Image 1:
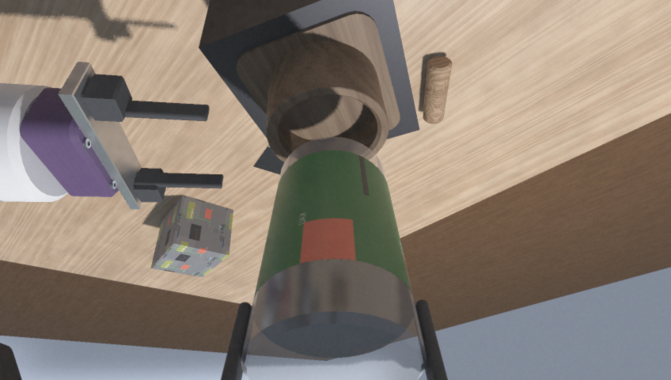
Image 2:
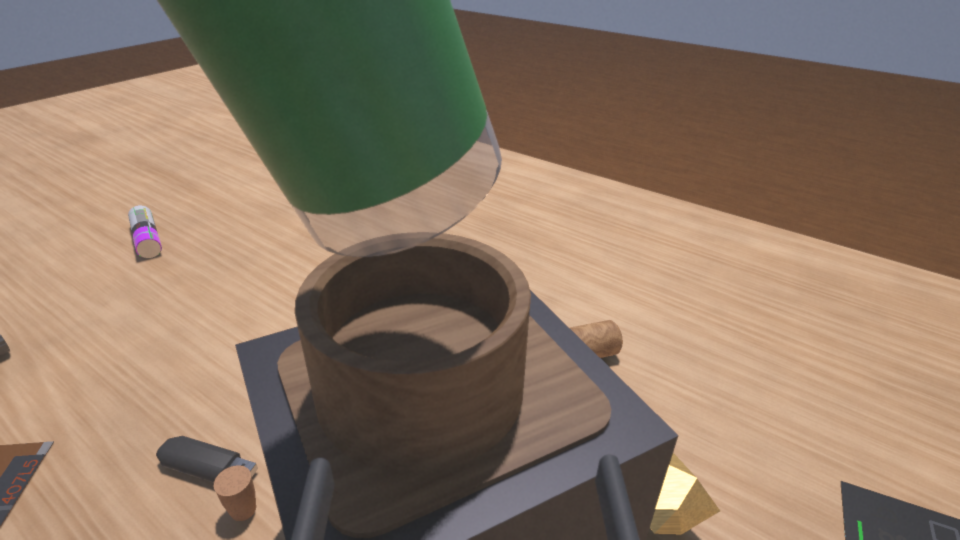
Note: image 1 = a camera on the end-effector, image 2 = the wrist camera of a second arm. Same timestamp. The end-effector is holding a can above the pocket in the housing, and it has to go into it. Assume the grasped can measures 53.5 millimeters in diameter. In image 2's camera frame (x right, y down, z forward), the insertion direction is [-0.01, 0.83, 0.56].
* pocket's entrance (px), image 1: (328, 136)
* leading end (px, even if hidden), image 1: (333, 181)
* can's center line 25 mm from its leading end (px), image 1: (333, 213)
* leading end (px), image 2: (406, 192)
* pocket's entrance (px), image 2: (414, 290)
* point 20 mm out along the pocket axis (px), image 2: (410, 231)
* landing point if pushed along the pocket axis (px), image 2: (413, 290)
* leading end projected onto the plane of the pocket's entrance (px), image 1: (328, 136)
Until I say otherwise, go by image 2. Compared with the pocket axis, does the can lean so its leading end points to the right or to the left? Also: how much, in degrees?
19° right
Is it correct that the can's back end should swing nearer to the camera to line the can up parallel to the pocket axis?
no
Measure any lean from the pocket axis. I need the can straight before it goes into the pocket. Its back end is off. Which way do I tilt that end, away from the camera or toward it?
Away from the camera.
